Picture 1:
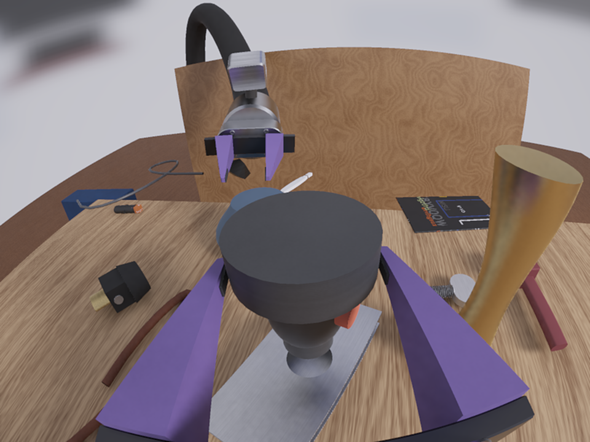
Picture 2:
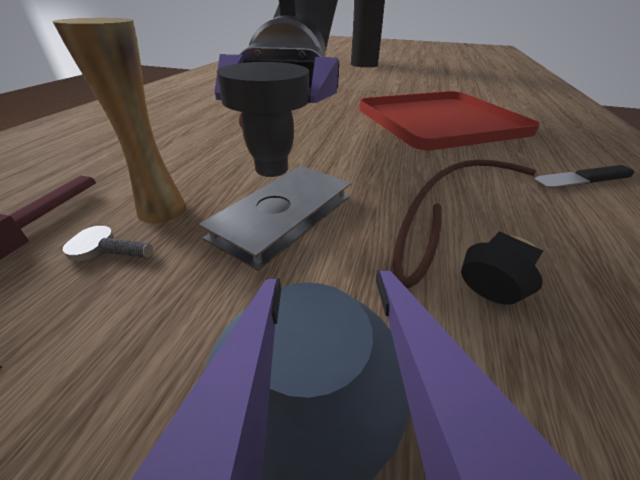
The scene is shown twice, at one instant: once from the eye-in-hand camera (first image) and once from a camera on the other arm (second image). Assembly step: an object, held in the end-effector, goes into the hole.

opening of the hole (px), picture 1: (309, 357)
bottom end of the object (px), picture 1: (308, 339)
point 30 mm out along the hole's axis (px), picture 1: (307, 325)
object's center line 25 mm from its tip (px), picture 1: (305, 304)
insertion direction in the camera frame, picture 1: [0.07, 0.85, 0.52]
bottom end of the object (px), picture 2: (271, 169)
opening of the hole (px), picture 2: (273, 204)
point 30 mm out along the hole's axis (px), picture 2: (270, 167)
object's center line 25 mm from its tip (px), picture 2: (268, 134)
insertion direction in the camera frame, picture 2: [-0.02, 0.78, 0.63]
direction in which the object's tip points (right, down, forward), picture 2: [-0.02, 0.78, 0.63]
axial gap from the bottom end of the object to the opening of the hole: 25.9 mm
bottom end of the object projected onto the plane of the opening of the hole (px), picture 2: (274, 200)
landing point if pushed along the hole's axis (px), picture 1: (310, 365)
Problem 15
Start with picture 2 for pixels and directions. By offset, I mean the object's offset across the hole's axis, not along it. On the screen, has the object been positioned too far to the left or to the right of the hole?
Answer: It has been positioned too far to the right.
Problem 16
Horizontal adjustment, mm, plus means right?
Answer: -0.9 mm
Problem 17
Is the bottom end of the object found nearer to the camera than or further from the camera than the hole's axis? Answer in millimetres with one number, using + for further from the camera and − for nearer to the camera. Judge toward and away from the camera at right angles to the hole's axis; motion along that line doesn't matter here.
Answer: 5.0
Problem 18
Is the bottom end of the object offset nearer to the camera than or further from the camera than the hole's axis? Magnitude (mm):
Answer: 5.0 mm further
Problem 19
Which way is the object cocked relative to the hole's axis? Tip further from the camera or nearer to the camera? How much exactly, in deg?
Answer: 0°
